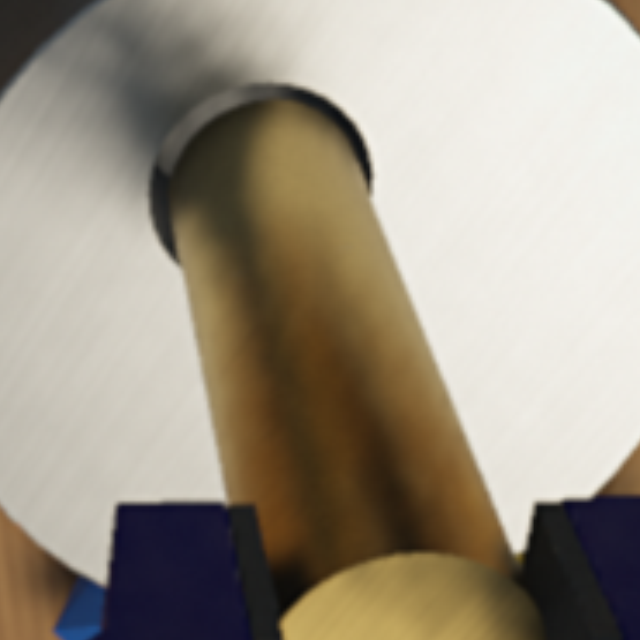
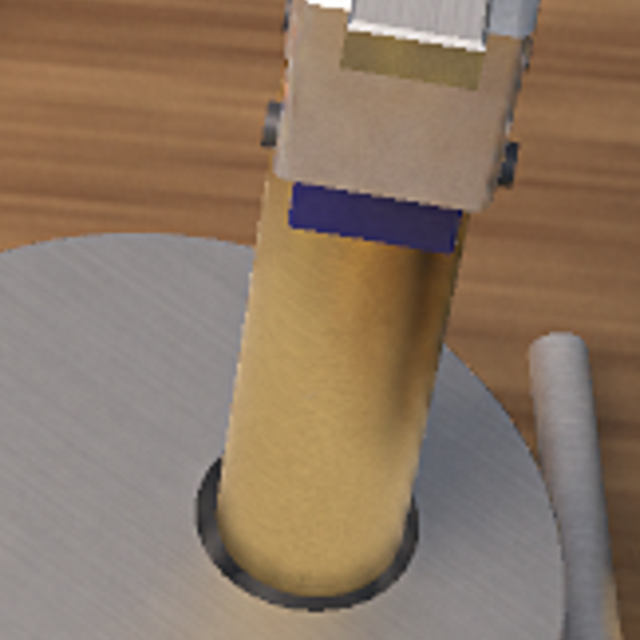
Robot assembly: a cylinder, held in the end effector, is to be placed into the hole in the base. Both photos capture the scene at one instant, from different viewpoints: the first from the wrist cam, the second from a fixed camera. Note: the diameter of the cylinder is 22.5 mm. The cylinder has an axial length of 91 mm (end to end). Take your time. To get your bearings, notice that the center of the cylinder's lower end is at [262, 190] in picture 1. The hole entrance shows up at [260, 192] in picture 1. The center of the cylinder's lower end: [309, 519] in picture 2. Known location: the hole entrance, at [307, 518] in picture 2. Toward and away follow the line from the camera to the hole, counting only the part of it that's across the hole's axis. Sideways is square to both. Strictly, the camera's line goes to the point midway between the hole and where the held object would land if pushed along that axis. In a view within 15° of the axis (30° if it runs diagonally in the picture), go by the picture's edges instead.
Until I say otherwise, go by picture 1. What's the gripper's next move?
It's lined up and straight, so guide it straight in.
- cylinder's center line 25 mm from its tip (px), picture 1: [291, 287]
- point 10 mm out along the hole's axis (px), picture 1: [271, 229]
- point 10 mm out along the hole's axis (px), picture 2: [316, 468]
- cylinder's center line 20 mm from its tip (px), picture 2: [328, 418]
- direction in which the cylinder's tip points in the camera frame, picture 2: [-0.06, 0.65, 0.76]
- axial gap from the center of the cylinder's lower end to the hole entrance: 0.2 mm
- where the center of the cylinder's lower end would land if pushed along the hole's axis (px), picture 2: [309, 519]
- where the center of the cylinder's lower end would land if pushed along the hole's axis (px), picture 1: [262, 190]
